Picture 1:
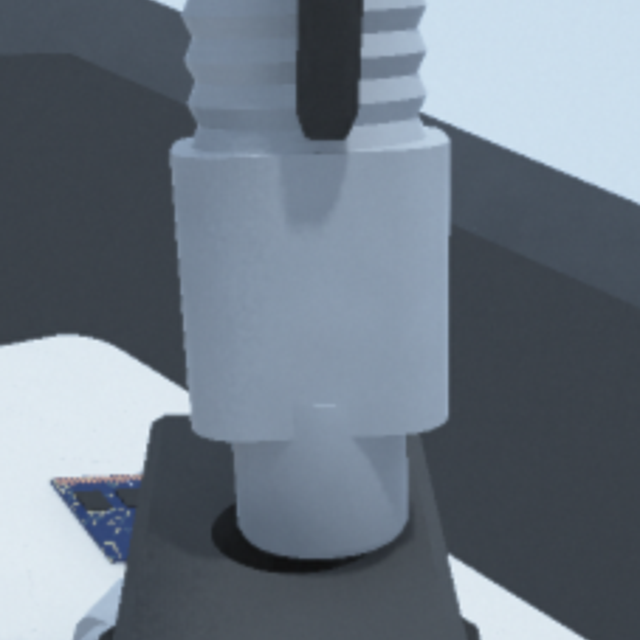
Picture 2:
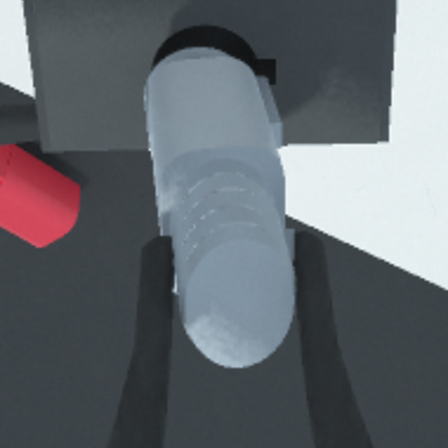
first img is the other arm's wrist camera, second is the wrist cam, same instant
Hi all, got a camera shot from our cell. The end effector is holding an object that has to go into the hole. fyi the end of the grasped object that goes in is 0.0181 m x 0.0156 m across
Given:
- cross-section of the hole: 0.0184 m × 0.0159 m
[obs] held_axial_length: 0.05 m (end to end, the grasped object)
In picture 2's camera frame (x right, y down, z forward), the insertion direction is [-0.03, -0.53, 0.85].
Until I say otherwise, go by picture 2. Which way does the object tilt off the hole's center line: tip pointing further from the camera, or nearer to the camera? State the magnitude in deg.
further, 2 deg
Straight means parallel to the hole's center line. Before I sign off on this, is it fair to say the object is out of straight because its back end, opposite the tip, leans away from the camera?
No
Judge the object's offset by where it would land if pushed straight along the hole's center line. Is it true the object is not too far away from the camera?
No
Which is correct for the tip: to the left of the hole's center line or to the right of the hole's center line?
left
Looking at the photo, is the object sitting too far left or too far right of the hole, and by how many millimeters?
Too far left, 1.2 mm
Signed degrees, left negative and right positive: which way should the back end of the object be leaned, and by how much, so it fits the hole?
-6°
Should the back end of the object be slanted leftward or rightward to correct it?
It should be slanted leftward.
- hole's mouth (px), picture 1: (295, 529)
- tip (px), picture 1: (322, 524)
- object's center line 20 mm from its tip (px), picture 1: (315, 313)
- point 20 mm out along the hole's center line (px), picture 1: (292, 329)
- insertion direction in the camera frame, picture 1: [0.02, 0.87, 0.50]
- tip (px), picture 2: (197, 92)
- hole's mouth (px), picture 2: (205, 73)
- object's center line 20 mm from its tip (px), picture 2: (211, 163)
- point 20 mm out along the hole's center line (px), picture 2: (204, 146)
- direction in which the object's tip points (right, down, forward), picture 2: [-0.13, -0.51, 0.85]
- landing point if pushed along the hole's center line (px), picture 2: (197, 88)
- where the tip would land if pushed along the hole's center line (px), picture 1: (322, 535)
